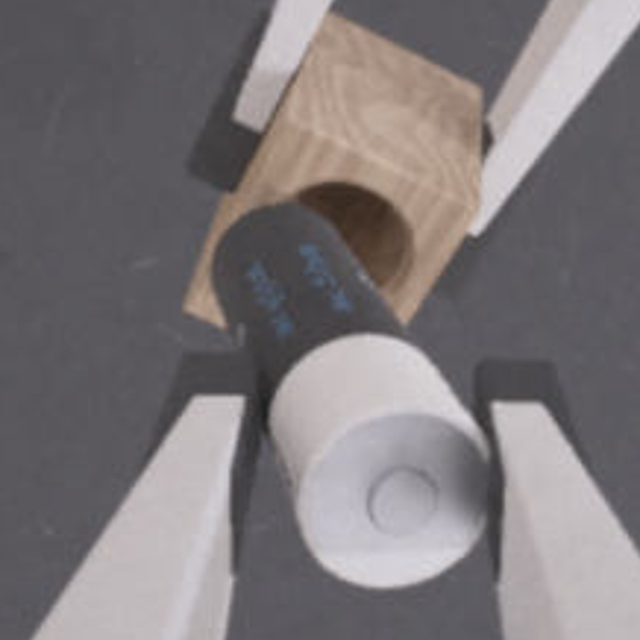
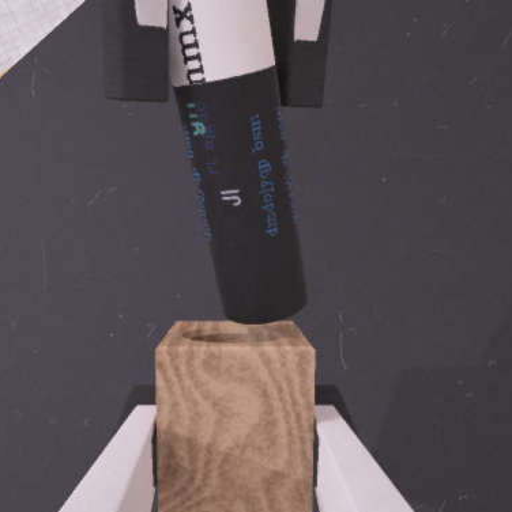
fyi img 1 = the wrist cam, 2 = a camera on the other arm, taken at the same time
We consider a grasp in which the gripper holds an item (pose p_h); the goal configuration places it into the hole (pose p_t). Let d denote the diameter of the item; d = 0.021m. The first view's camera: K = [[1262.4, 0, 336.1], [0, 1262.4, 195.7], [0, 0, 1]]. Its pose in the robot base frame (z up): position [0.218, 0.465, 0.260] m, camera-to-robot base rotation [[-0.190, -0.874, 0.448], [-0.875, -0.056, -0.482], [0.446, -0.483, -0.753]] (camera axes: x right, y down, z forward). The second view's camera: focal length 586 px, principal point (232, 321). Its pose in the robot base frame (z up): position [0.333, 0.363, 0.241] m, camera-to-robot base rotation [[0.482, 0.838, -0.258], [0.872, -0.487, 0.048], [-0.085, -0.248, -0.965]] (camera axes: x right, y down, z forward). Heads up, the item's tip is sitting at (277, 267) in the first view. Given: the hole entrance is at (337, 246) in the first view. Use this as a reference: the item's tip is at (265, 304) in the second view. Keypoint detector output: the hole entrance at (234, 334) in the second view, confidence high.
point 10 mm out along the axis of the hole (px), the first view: (330, 281)
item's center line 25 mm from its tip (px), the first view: (310, 329)
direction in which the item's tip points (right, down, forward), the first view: [-0.22, -0.28, 0.93]
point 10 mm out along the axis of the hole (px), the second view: (234, 292)
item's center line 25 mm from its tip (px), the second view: (247, 205)
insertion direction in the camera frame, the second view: [0.00, 0.99, 0.13]
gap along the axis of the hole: 7 mm
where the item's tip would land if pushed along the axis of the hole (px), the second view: (265, 332)
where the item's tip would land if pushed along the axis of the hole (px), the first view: (283, 244)
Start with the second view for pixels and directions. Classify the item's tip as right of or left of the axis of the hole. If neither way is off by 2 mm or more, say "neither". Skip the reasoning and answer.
right
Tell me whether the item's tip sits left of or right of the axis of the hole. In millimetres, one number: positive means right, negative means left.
+7
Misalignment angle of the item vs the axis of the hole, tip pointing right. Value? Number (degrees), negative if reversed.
+10
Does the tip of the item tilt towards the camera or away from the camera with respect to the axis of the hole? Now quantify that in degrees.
20° away
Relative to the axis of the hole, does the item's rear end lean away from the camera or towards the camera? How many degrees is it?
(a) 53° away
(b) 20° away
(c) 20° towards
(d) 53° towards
c
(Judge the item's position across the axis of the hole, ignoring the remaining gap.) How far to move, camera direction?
4 mm toward the camera.
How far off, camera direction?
4 mm too far from the camera.
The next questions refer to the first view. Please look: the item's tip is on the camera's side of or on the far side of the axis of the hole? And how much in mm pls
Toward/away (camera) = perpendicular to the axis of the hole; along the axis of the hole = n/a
2 mm to the far side
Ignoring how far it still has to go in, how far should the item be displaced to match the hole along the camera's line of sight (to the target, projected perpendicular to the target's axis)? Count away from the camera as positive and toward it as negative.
-2 mm
